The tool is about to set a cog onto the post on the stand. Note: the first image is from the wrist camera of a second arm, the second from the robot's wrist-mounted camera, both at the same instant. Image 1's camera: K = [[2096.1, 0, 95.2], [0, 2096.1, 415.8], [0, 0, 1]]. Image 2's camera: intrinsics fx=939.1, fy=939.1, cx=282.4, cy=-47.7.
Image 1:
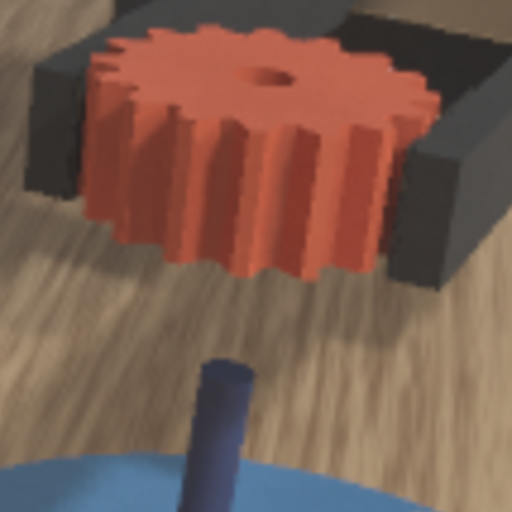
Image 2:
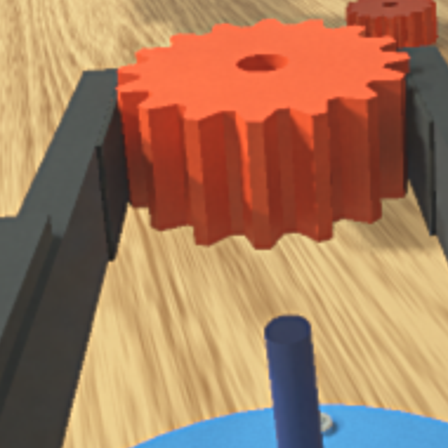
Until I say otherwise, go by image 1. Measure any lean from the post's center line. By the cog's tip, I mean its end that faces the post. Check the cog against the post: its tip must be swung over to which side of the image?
Left

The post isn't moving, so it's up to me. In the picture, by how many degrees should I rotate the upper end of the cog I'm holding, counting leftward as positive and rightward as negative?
-2°

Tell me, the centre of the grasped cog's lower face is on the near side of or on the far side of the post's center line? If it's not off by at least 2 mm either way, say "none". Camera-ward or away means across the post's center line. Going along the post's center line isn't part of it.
Near side

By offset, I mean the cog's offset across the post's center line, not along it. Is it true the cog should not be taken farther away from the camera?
No

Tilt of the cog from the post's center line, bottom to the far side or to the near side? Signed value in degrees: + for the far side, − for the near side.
-1

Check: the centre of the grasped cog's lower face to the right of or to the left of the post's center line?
Left
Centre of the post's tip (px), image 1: (227, 371)
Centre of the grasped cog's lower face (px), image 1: (246, 213)
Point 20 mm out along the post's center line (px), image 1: (251, 231)
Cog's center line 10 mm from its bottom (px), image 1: (256, 136)
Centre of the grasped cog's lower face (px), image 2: (270, 174)
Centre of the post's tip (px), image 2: (287, 328)
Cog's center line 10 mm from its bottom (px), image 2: (265, 111)
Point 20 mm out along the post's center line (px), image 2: (274, 208)
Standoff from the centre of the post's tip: 23.7 mm
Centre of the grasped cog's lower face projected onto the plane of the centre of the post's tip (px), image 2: (285, 314)
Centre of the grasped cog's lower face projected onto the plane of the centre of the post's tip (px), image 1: (218, 382)

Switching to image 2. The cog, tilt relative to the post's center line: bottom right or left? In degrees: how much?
Left, 2°

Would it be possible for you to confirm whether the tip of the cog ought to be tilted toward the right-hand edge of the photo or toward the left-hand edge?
It ought to be tilted toward the right-hand edge.
